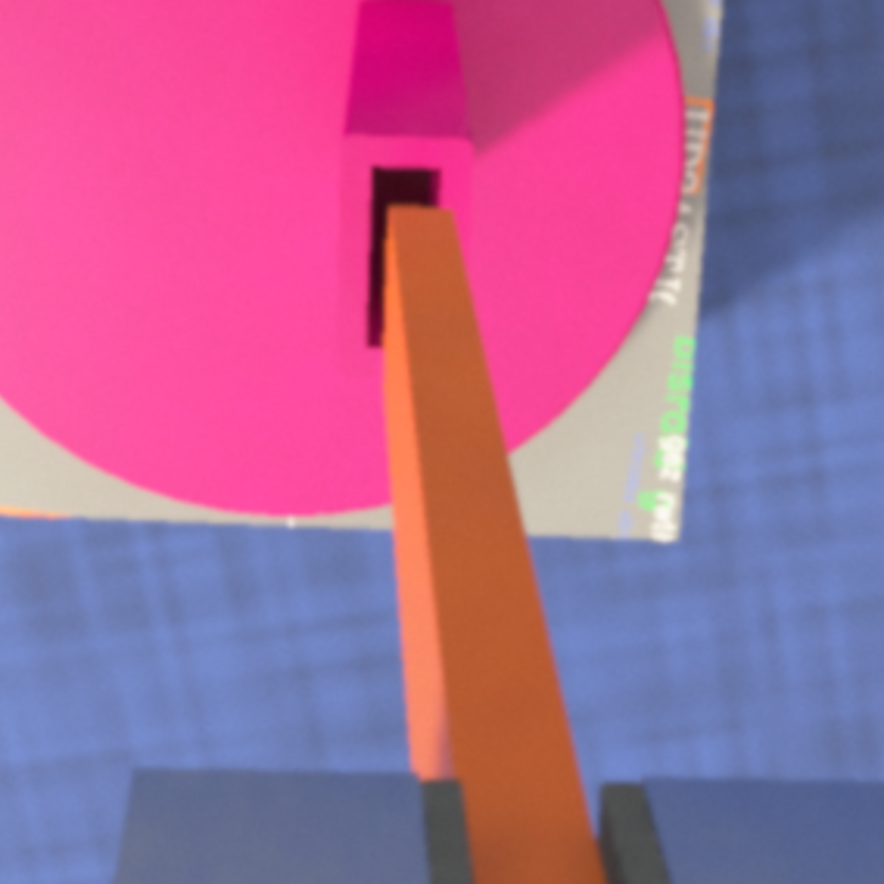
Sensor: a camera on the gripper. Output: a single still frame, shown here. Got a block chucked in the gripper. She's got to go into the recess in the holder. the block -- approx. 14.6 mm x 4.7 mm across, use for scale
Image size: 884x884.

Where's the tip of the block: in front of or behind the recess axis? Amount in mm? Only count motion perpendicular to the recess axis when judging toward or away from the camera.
0 mm

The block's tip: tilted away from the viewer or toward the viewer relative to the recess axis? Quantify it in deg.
0.6° away

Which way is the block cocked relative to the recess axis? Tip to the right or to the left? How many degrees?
2.3° left

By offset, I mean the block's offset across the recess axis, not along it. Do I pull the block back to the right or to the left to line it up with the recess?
left
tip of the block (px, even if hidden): [417, 298]
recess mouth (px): [403, 259]
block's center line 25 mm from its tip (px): [436, 436]
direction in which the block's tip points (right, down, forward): [-0.01, -0.24, 0.97]
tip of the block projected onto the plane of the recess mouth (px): [416, 264]
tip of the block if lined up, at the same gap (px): [403, 293]
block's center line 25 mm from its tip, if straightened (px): [420, 440]
